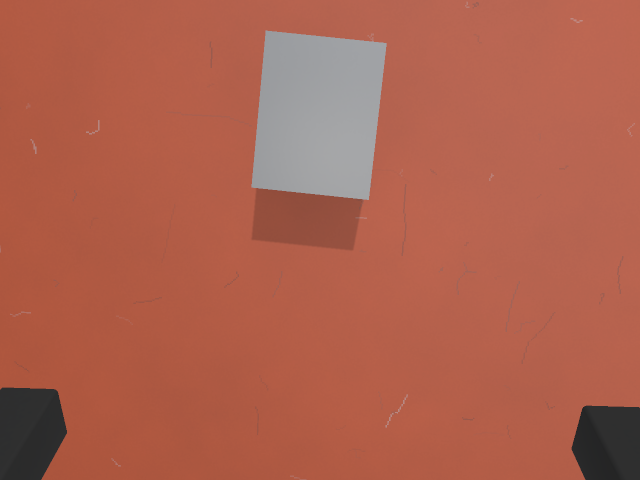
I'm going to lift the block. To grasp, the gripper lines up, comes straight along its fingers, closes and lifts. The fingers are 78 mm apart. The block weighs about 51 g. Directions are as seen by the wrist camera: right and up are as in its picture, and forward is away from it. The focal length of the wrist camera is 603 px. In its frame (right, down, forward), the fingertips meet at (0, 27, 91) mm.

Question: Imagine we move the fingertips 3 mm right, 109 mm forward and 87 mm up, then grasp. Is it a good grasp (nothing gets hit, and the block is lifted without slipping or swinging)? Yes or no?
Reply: Yes

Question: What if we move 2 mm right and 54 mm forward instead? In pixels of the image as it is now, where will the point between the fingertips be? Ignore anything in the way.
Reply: (325, 353)
